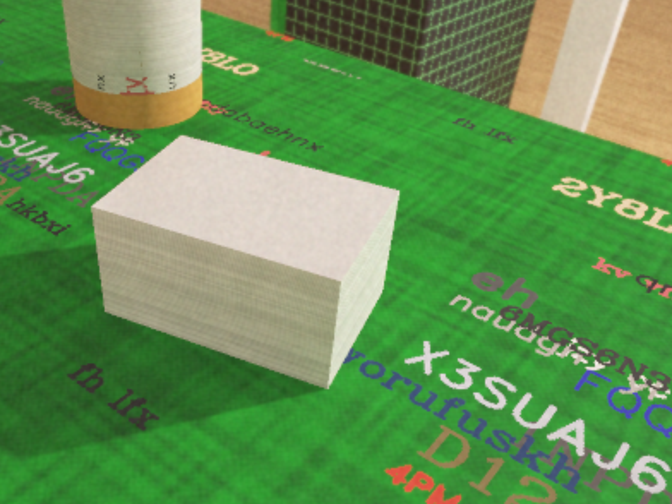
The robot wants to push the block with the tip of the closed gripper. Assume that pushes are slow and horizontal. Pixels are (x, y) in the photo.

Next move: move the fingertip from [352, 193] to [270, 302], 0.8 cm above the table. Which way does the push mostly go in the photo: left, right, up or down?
down

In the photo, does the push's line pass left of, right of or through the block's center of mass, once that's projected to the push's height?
Right of it

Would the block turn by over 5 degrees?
Yes.
